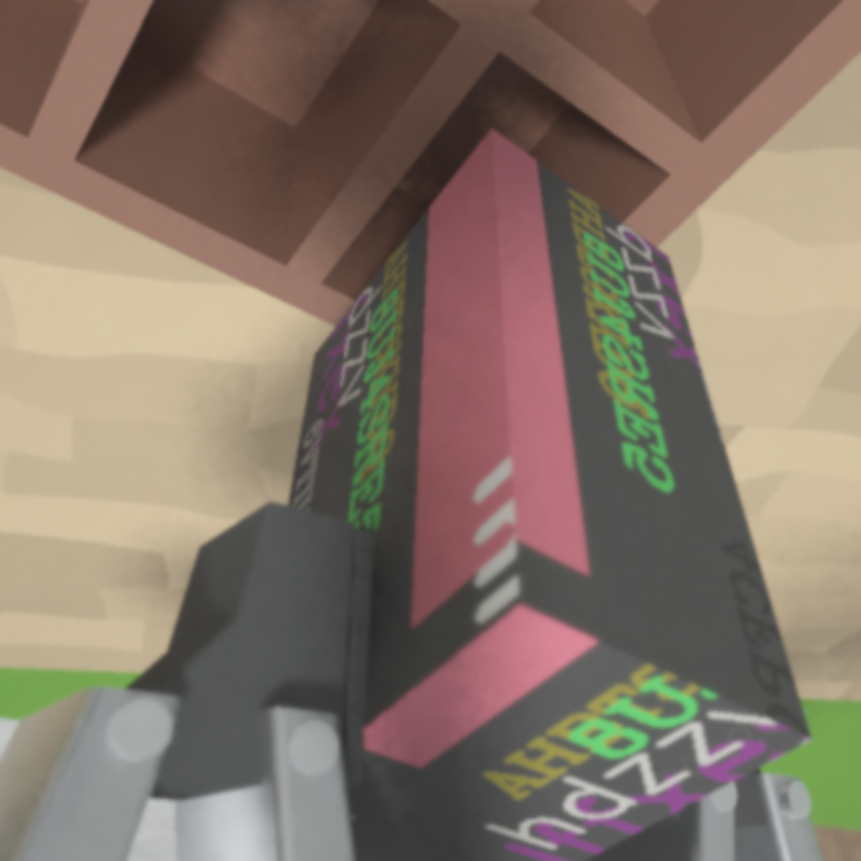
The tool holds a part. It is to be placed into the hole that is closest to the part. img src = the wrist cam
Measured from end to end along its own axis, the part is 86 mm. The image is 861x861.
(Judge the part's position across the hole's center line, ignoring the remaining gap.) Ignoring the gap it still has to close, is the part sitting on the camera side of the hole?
No
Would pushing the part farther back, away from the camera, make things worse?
Yes
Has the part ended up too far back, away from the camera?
Yes
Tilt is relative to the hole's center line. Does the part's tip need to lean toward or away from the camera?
It needs to lean toward the camera.
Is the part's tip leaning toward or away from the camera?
It's leaning away from the camera.
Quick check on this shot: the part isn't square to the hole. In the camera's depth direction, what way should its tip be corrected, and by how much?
Toward the camera, 6.0°
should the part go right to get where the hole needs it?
yes
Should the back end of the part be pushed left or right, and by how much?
Right, 3.4°
